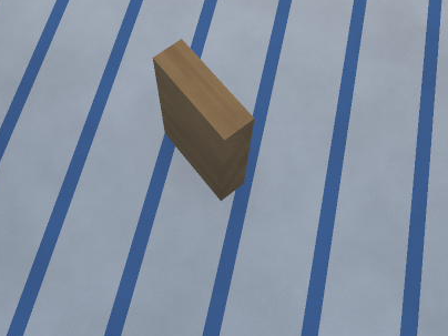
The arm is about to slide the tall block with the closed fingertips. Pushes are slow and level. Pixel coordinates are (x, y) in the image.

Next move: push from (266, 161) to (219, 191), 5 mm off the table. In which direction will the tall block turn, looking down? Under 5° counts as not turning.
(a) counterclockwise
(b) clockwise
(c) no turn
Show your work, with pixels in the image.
In the image, it goes mostly left.
The center of mass is at (202, 127). Projected to the push's height, it's at (203, 154).
The push's line passes below the center of mass.
Pushing left, below the center of mass, turns it clockwise.
Answer: b
